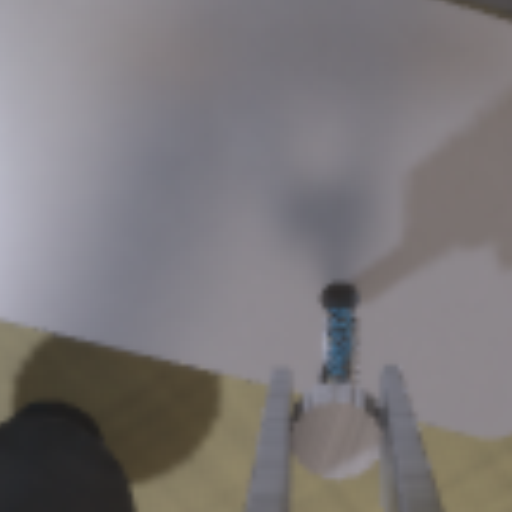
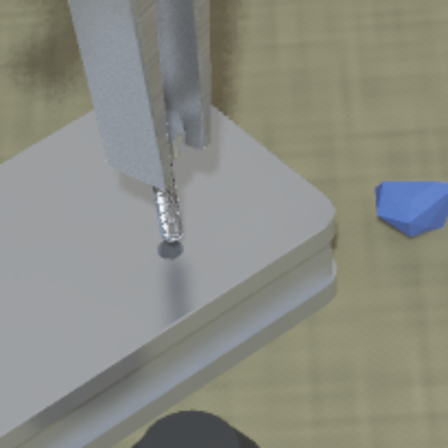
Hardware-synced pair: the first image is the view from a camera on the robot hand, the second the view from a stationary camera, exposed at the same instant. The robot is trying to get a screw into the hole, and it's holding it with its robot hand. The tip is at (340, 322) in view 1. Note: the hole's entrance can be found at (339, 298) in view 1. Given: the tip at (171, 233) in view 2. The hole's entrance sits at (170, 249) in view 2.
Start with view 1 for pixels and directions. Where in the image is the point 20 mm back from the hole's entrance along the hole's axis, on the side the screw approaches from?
(344, 365)

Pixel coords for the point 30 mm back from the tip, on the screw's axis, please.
(336, 431)

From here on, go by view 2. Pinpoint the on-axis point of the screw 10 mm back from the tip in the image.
(166, 202)

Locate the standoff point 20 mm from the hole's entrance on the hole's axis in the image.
(162, 183)

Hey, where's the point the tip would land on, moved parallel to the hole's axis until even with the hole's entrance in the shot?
(173, 251)

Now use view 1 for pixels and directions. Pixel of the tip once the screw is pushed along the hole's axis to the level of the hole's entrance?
(339, 304)

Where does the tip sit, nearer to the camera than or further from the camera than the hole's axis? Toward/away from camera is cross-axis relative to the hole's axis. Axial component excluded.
further

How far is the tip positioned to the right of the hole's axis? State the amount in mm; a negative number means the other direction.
-0.1

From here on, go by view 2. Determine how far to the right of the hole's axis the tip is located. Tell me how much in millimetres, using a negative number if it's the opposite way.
0.7

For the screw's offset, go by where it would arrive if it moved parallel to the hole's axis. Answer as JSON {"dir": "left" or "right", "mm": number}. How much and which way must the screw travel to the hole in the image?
{"dir": "left", "mm": 0.7}
